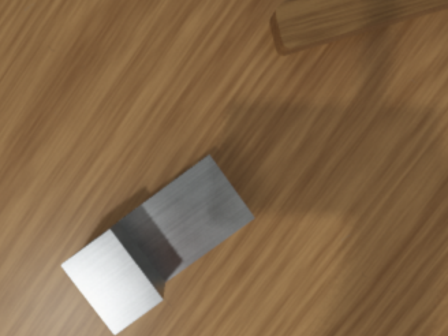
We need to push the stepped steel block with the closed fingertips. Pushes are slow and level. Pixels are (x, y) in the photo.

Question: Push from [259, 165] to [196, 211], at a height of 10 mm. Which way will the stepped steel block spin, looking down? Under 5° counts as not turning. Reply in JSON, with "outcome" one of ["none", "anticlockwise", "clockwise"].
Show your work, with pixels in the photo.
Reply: In the photo, it goes mostly left.
The center of mass is at [145, 250].
The push's line passes through the center of mass.
Pushing left, through the center of mass, slides it with almost no turn.
Answer: {"outcome": "none"}
